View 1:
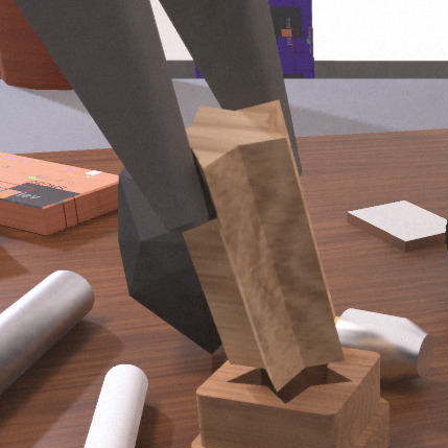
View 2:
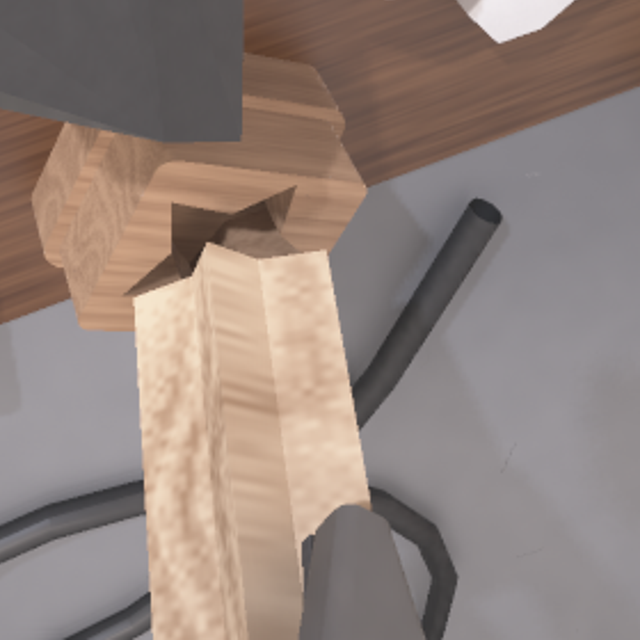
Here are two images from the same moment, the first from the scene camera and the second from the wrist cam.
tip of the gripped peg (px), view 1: x=291, y=349
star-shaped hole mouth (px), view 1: x=291, y=372
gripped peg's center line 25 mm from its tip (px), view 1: x=261, y=253
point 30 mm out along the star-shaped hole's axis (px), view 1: x=285, y=240
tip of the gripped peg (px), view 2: x=238, y=287
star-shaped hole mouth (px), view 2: x=224, y=256
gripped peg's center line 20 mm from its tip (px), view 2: x=257, y=445
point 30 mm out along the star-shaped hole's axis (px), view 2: x=305, y=456
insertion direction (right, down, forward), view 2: [-0.34, -0.59, 0.73]
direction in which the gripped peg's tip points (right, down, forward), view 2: [-0.14, -0.77, 0.63]
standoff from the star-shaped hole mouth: 5 mm
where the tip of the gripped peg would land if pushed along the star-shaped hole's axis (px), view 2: x=225, y=255
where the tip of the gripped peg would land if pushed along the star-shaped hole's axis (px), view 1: x=292, y=372
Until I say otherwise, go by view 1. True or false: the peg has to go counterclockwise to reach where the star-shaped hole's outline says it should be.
True.
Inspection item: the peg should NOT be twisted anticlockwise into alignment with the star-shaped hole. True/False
False
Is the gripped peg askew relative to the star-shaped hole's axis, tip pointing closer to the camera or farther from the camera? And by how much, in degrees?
13 deg farther
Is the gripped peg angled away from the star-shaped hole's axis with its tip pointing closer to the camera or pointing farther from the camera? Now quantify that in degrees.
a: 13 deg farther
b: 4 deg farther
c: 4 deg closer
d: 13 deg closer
a
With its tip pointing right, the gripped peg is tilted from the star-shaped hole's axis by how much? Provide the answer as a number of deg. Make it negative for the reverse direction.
+11
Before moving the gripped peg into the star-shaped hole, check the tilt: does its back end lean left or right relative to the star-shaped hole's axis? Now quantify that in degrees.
11 deg left
